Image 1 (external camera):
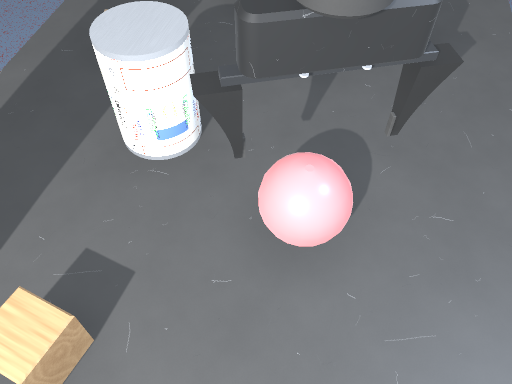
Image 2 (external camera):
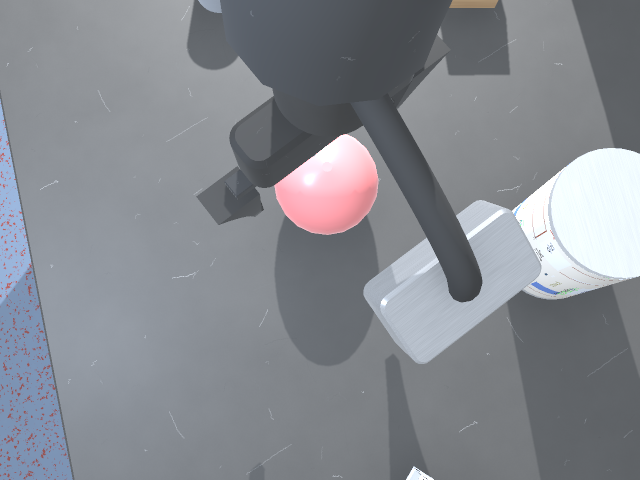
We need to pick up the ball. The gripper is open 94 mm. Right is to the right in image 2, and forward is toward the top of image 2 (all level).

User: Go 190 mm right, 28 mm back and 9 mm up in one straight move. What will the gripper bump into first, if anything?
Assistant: The can
